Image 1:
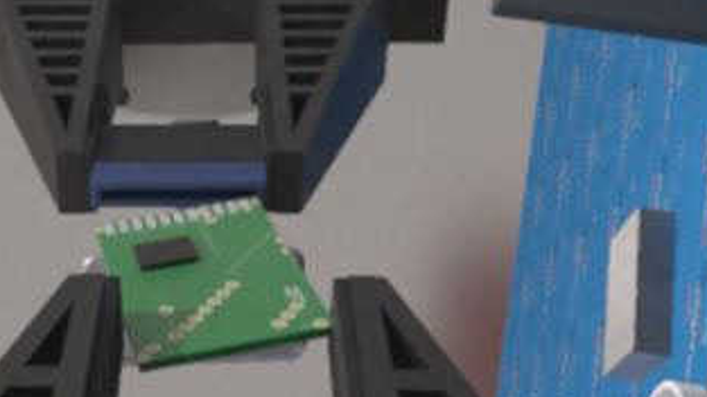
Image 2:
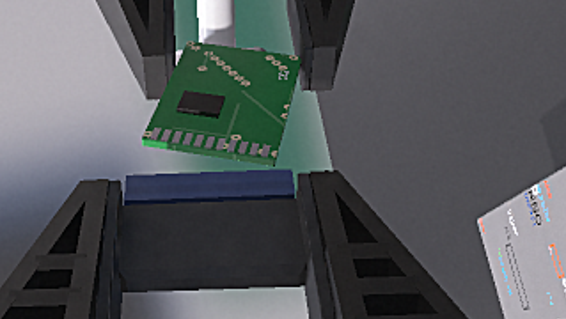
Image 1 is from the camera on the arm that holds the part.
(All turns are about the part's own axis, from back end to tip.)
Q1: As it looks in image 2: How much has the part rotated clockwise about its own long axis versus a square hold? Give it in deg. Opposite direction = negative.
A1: 4

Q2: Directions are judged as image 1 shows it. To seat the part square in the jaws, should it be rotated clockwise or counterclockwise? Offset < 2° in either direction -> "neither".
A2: Clockwise

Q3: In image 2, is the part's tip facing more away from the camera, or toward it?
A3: Toward

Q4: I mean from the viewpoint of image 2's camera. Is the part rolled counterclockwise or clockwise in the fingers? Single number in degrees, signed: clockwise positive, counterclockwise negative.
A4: 4

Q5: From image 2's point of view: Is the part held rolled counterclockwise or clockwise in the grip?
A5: Clockwise
